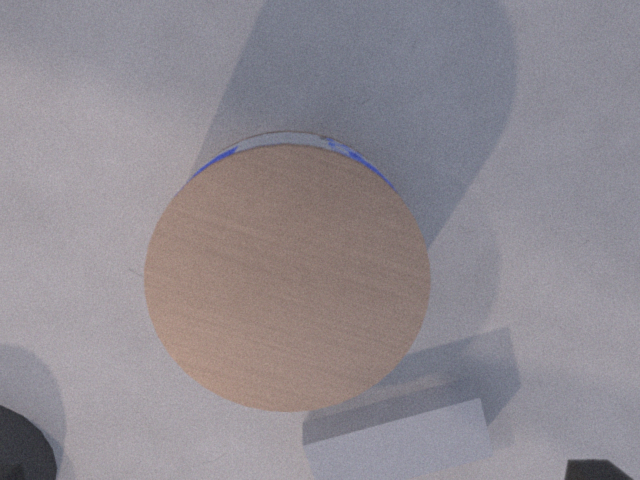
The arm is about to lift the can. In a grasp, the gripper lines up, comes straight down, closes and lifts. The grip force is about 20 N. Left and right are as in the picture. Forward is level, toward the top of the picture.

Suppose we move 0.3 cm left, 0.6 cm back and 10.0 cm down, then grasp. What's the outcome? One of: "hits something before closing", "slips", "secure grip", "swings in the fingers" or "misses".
secure grip

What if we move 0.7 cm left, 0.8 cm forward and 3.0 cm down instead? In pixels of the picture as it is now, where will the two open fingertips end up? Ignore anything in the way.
(49, 351) and (478, 351)

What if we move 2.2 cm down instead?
(73, 402) and (519, 401)
